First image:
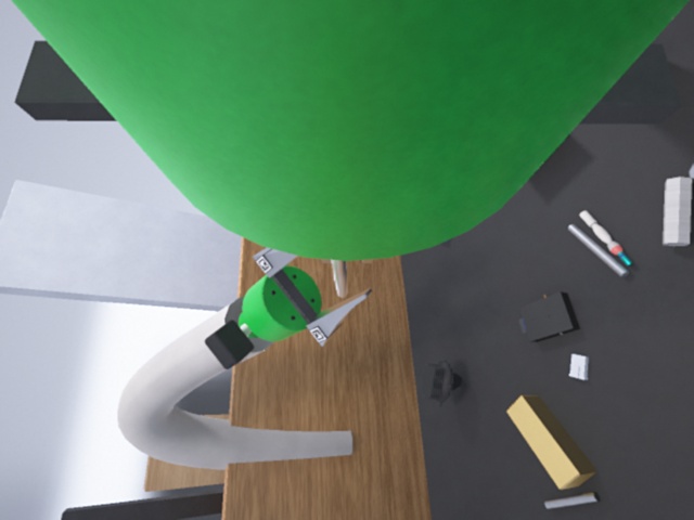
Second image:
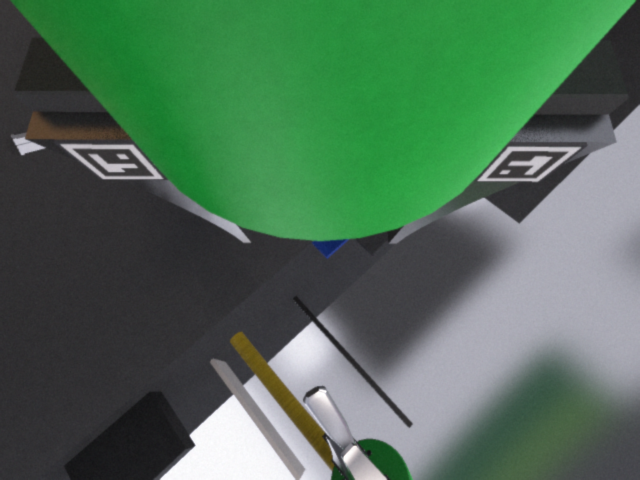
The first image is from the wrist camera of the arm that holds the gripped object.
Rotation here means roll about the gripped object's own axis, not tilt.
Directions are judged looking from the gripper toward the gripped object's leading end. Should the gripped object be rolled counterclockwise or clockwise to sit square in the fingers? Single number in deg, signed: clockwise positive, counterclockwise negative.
15

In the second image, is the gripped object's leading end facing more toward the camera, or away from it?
toward

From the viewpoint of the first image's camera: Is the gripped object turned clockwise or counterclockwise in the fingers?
counterclockwise
